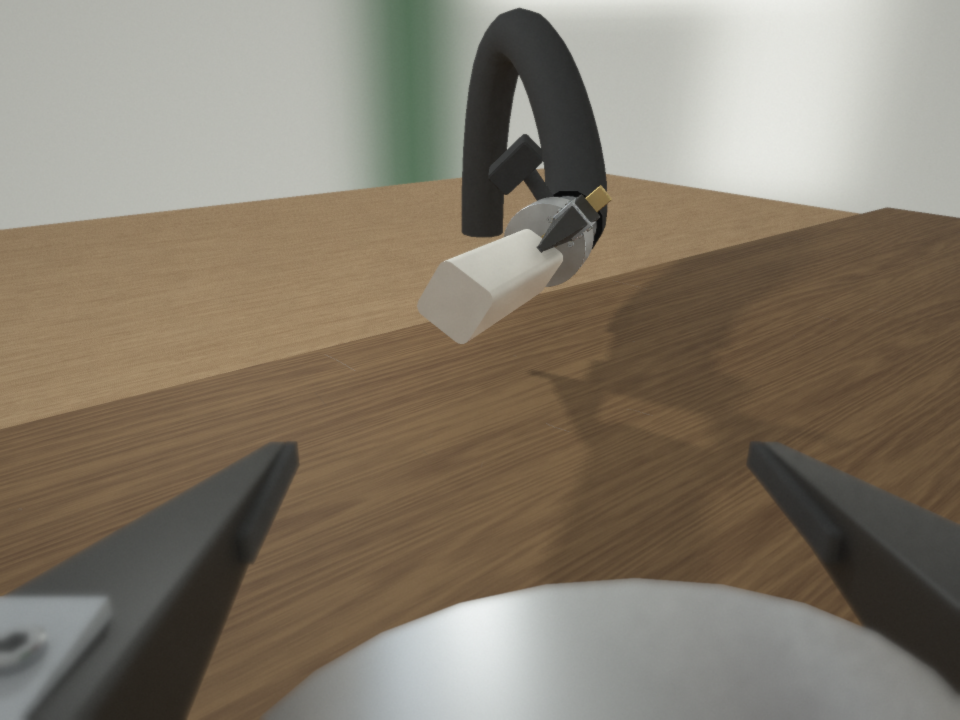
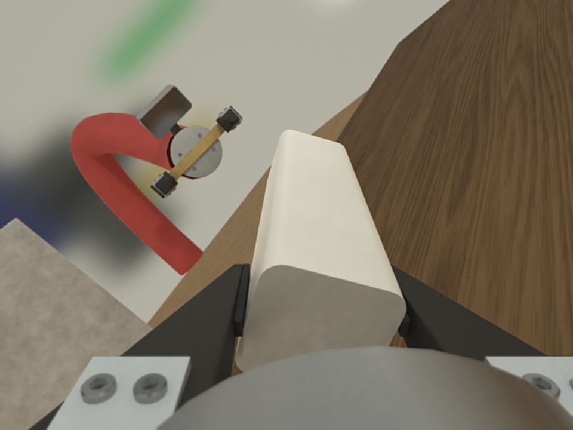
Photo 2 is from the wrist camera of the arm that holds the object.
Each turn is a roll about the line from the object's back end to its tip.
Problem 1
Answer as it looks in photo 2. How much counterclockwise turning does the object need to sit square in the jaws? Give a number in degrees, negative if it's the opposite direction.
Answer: 15
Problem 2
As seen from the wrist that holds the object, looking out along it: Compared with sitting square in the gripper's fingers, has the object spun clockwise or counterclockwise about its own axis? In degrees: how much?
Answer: Clockwise, 15°
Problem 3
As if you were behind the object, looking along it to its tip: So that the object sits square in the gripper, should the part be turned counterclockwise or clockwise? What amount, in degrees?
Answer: Counterclockwise, 15°
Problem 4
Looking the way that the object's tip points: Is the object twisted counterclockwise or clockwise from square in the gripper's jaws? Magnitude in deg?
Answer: Clockwise, 15°
